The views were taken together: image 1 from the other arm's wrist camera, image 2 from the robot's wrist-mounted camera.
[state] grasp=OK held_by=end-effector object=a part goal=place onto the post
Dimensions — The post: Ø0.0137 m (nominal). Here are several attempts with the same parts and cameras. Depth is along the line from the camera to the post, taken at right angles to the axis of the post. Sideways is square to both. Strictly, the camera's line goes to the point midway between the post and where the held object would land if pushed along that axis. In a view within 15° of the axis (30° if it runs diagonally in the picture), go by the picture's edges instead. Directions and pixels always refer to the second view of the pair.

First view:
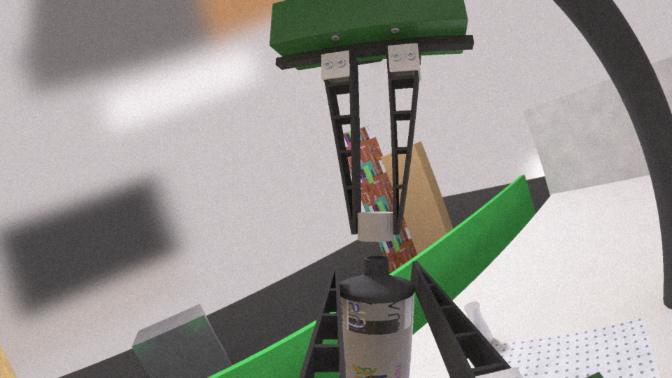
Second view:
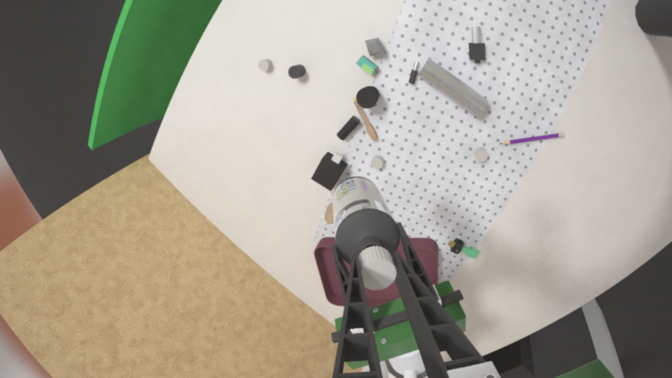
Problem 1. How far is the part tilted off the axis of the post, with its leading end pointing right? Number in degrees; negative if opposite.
0

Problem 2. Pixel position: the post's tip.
(371, 252)

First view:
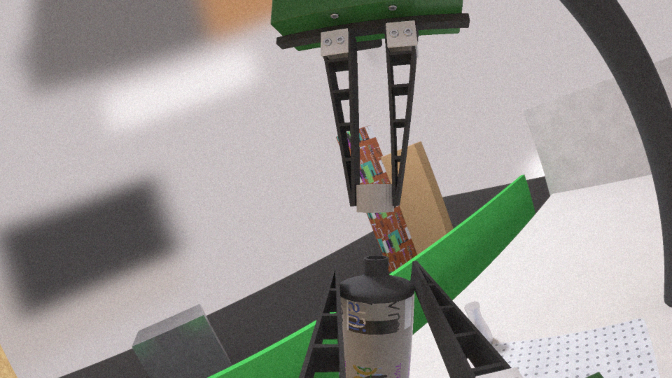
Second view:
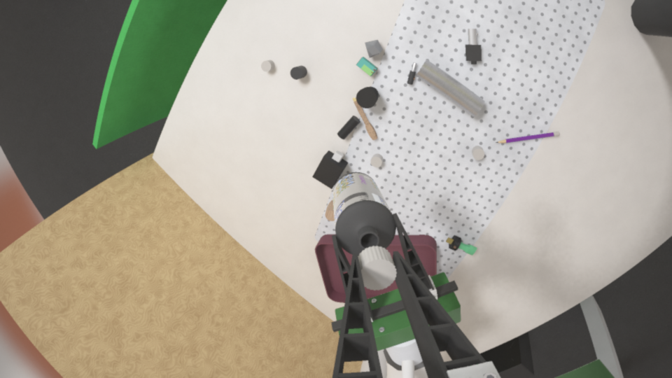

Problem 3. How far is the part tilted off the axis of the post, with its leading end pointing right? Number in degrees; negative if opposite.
0

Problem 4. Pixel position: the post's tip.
(369, 241)

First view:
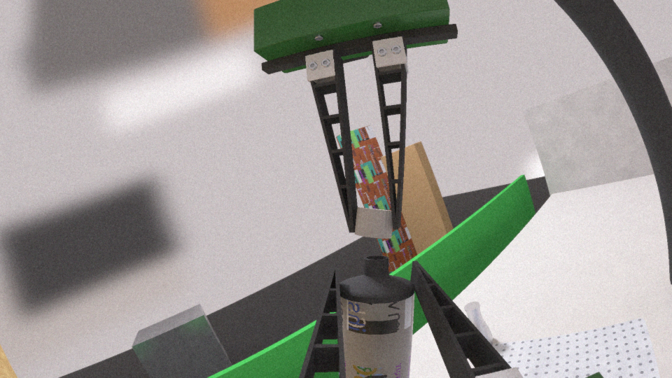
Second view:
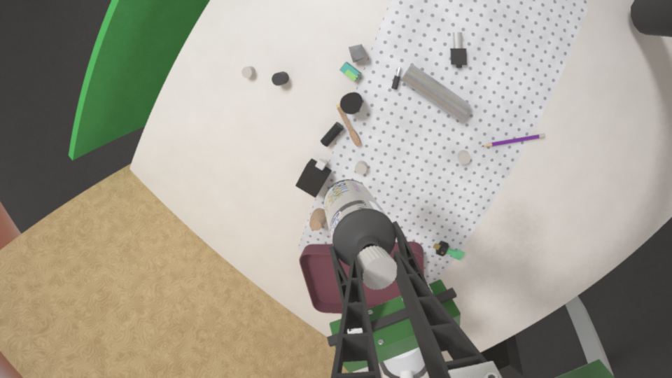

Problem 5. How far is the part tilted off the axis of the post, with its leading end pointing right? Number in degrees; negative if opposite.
-7

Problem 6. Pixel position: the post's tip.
(370, 251)

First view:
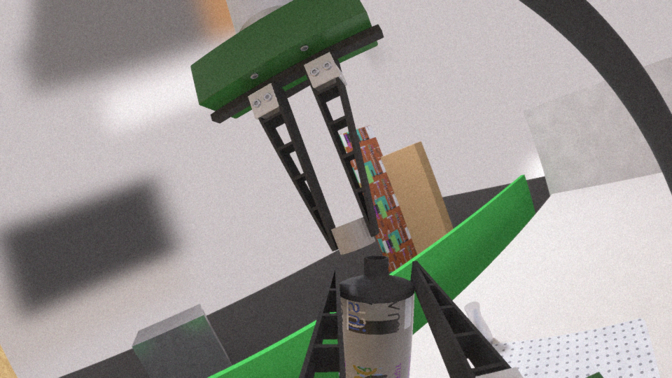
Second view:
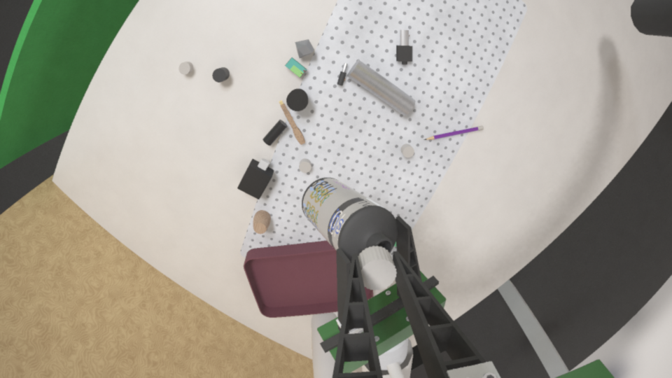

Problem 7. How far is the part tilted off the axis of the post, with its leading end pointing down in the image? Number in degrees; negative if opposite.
-16

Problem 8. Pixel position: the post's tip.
(383, 249)

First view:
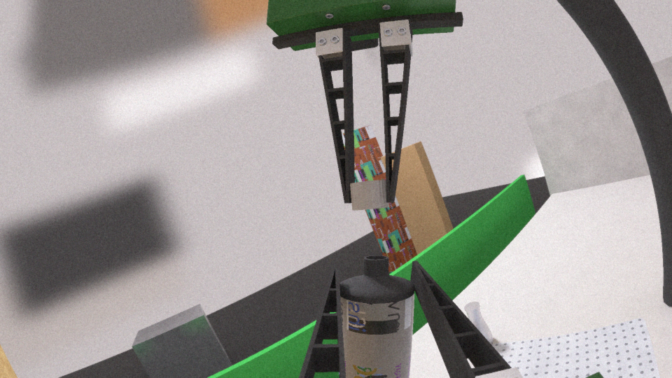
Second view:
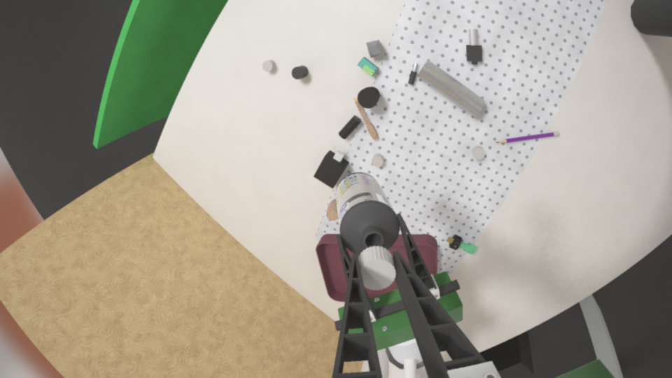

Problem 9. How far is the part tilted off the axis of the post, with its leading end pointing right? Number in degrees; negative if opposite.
4

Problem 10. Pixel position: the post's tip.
(373, 240)

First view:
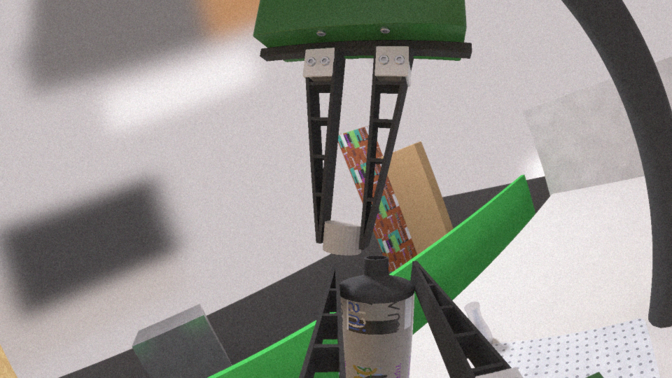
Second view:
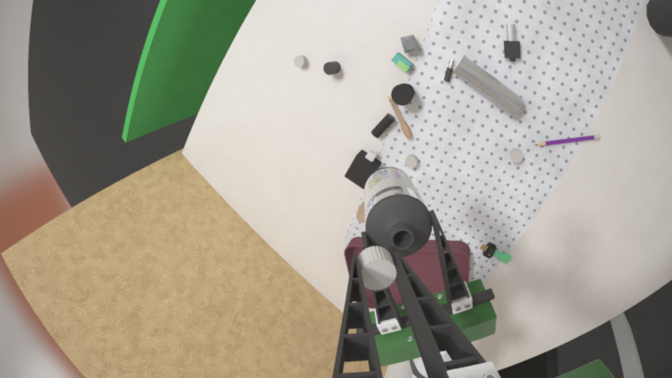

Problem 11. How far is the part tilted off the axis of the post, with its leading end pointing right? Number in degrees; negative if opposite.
-6

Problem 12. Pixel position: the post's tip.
(402, 239)
